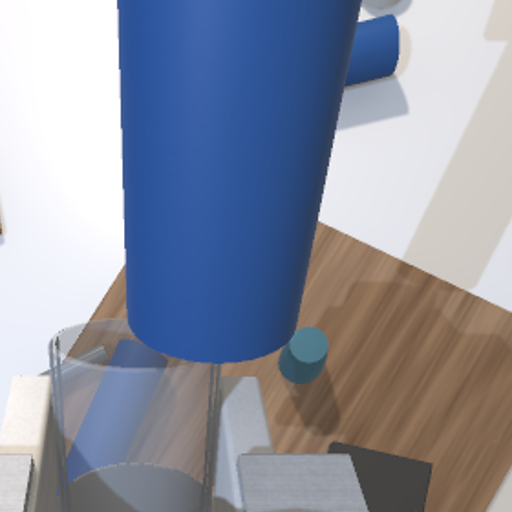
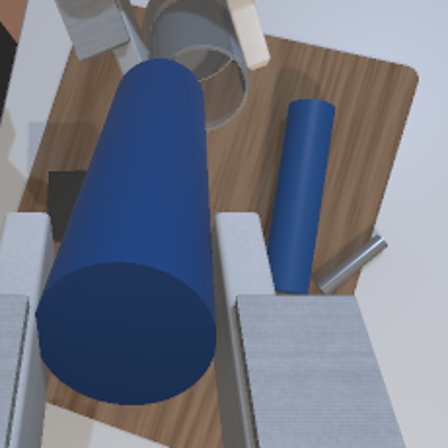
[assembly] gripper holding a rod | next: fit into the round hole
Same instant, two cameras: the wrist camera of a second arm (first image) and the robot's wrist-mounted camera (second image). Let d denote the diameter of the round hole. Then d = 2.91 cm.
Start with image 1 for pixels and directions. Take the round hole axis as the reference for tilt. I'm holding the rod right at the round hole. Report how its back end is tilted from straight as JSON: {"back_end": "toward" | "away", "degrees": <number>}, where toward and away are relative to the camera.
{"back_end": "toward", "degrees": 15}
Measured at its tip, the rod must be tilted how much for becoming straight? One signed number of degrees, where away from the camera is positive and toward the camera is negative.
-15°
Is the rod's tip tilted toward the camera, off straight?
No.
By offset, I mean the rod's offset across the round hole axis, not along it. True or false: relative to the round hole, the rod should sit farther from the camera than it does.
True
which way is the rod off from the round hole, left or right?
right
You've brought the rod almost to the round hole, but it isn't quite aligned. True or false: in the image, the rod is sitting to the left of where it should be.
False
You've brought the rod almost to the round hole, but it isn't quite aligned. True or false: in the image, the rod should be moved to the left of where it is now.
True
